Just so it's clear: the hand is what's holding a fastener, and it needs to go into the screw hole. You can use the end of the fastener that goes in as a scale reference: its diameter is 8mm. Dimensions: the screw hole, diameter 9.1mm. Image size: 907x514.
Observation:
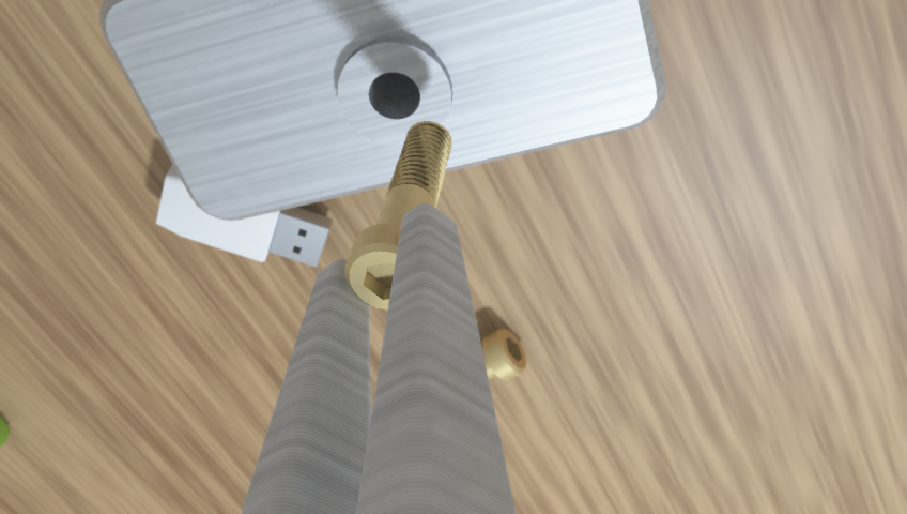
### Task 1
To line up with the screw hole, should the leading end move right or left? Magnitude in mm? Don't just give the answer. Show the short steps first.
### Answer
Leading end at (429, 140), screw hole at (394, 96)
Gap along the axis ≈ 10.3 mm
Pushed straight in, it lands at (435, 111)
Its miss has a component of 43.1 px right
Scale that way ≈ 5.71 px/mm
Offset = 43.1 / 5.71 = 7.5 mm
=> Left, 7.5 mm

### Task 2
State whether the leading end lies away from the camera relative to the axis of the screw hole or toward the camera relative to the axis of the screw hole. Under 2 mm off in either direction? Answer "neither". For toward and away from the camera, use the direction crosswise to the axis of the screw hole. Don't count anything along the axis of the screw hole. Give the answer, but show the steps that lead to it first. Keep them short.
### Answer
Leading end at (429, 140), screw hole at (394, 96)
Gap along the axis ≈ 10.3 mm
Pushed straight in, it lands at (435, 111)
Its miss has a component of 5.4 px away from the camera
Scale that way ≈ 5.09 px/mm
Offset = 5.4 / 5.09 = 1.1 mm
=> neither

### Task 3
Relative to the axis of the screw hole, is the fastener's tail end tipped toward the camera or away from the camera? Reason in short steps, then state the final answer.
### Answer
If it were straight, the fastener would be seen about 30° from end-on
It's seen about 34° from end-on
Its tail end leans 34 - 30 = 4° away from the camera, so its leading end points toward the camera
=> Away

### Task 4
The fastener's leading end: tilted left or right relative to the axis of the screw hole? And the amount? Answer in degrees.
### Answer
Right, 3 degrees
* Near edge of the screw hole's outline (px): (399, 72)
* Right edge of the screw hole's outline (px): (419, 102)
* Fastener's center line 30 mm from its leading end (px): (395, 252)
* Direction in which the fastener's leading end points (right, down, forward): [0.14, -0.63, 0.76]
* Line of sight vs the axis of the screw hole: 28 degrees
